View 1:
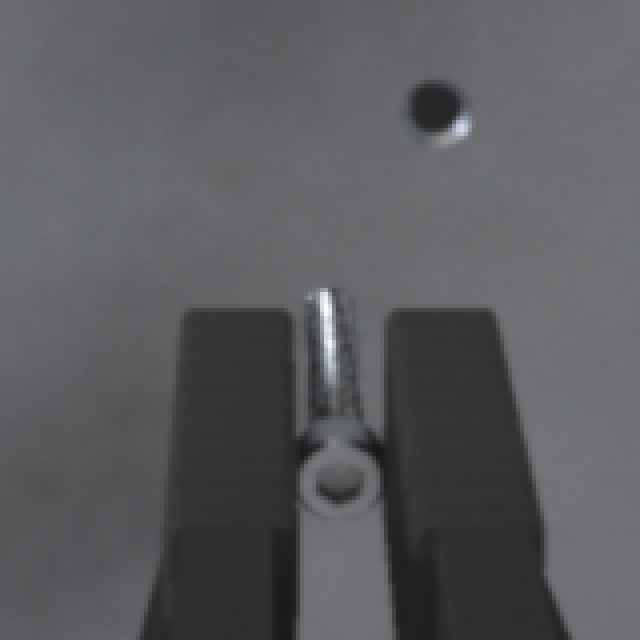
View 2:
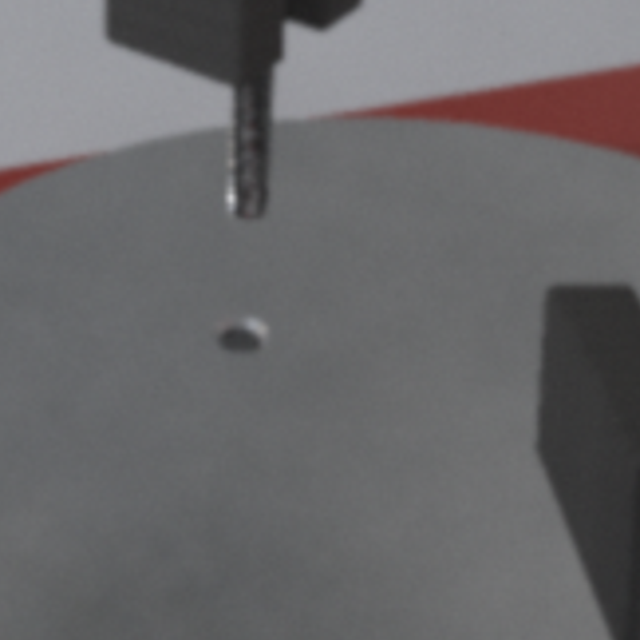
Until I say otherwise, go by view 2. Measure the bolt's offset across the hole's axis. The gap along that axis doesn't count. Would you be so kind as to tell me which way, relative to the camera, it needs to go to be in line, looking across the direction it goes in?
Away from the camera
